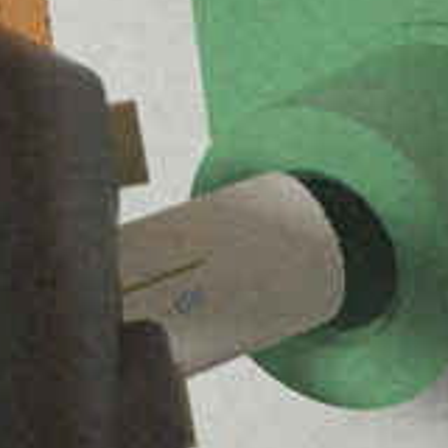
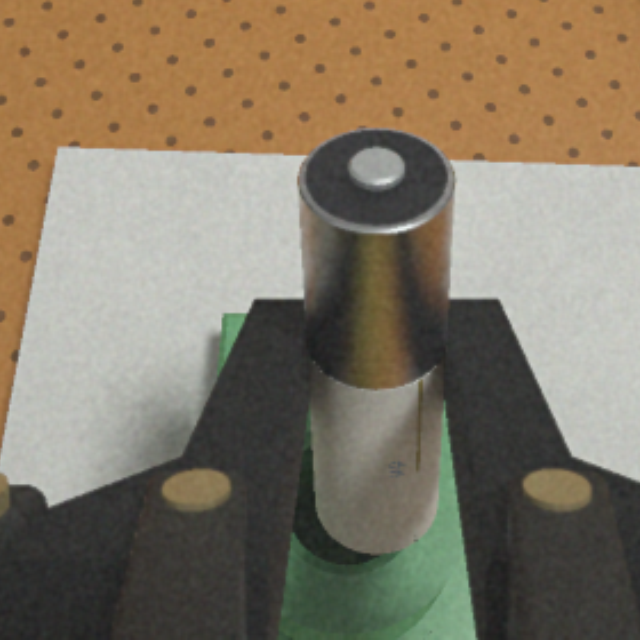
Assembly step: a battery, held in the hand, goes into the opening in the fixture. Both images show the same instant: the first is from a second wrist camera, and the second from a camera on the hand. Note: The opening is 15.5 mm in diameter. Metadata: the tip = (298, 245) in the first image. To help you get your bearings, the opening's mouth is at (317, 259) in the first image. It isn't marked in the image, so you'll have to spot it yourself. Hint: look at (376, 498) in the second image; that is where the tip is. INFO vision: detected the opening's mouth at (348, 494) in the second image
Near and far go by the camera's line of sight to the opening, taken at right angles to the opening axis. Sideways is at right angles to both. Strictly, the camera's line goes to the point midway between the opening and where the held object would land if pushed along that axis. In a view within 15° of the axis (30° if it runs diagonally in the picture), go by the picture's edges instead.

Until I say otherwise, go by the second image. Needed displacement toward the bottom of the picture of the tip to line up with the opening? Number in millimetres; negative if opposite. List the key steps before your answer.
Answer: Tip at (376, 498), opening at (348, 494)
Gap along the axis ≈ 4.9 mm
Pushed straight in, it lands at (375, 507)
Its miss has a component of 12.3 px toward the bottom of the picture
Scale that way ≈ 8.7 px/mm
Offset = 12.3 / 8.7 = 1.4 mm
Final answer: -1.4
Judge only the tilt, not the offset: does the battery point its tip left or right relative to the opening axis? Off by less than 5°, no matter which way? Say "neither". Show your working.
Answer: Tip at (376, 498)
50 mm back along its center line: (376, 174)
If it were straight, that would be at (399, 370)
The difference has a component of 19.6 px left
At about 11.85 px/mm, that's 19.6 / 11.85 = 1.7 mm
Its back end leans asin(1.7 / 50) = 2° that way, so its tip points right
Final answer: neither
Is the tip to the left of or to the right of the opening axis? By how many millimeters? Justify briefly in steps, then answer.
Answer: Tip at (376, 498), opening at (348, 494)
Gap along the axis ≈ 4.9 mm
Pushed straight in, it lands at (375, 507)
Its miss has a component of 27.3 px right
Scale that way ≈ 8.3 px/mm
Offset = 27.3 / 8.3 = 3.3 mm
Final answer: right, 3.3 mm
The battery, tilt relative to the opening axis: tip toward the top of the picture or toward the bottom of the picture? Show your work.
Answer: Tip at (376, 498)
50 mm back along its center line: (376, 174)
If it were straight, that would be at (399, 370)
The difference has a component of 212.0 px toward the top of the picture
At about 11.15 px/mm, that's 212.0 / 11.15 = 19.0 mm
Its back end leans asin(19.0 / 50) = 22° that way, so its tip points toward the bottom of the picture
Final answer: down
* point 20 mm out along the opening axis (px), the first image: (196, 341)
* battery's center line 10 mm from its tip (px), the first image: (207, 280)
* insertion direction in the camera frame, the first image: [0.65, -0.21, 0.73]
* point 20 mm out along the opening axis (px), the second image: (350, 455)
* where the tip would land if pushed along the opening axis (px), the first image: (325, 227)
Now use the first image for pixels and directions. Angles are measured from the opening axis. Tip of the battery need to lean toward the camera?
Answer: No
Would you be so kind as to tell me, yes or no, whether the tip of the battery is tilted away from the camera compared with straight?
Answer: No
